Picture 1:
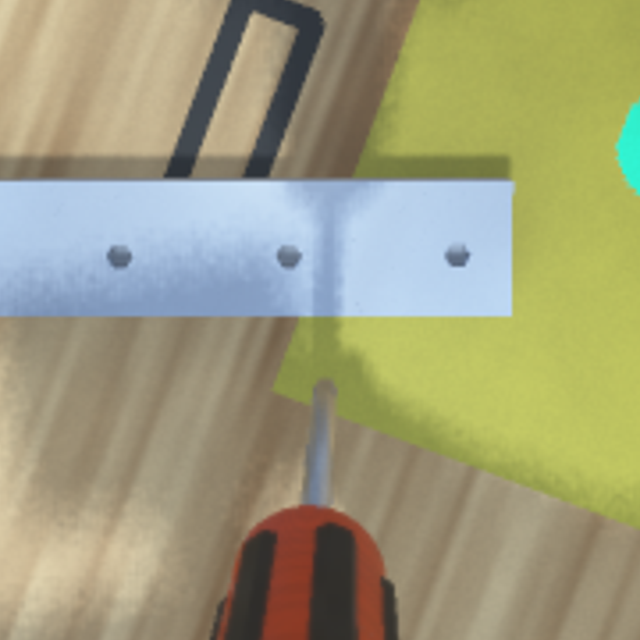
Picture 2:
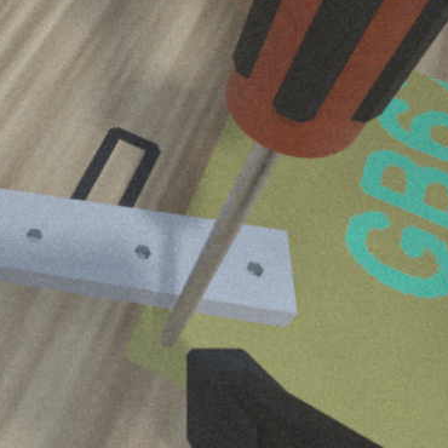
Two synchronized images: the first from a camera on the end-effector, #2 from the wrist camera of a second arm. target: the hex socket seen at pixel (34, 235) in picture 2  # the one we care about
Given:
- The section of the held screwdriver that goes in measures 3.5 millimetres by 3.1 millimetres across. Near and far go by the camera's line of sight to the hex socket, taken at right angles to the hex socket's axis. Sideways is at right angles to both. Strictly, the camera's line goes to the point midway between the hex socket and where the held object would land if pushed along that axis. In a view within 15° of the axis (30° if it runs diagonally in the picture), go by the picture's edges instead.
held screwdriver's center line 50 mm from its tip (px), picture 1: [317, 482]
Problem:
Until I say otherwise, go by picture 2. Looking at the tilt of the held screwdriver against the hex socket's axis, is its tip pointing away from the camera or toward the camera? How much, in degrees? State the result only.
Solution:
away, 3 degrees
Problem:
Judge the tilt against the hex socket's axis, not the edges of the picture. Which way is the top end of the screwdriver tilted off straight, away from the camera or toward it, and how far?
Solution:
Toward the camera, 3 degrees
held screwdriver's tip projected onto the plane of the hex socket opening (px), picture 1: [325, 388]
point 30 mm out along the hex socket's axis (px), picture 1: [97, 279]
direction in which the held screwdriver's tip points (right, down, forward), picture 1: [0.04, -0.07, 1.00]
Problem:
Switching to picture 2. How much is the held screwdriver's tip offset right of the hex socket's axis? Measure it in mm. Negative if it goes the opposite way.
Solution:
+33.9
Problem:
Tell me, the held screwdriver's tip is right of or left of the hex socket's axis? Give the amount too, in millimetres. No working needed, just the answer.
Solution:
right, 33.9 mm
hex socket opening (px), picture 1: [119, 256]
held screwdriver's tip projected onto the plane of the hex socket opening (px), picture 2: [167, 340]
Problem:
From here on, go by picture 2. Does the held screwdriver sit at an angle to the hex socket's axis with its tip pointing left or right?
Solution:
right
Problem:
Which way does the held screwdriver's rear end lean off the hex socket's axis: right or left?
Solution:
left
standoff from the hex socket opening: 0.2 mm
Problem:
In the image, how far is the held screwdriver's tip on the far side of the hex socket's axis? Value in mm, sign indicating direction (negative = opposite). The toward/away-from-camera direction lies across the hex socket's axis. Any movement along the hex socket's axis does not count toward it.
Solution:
-11.8
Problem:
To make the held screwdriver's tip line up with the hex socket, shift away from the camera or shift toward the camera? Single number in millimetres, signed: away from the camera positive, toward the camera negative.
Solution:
+11.8
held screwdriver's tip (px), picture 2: [167, 340]
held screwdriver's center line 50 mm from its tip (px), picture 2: [222, 235]
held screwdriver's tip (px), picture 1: [325, 388]
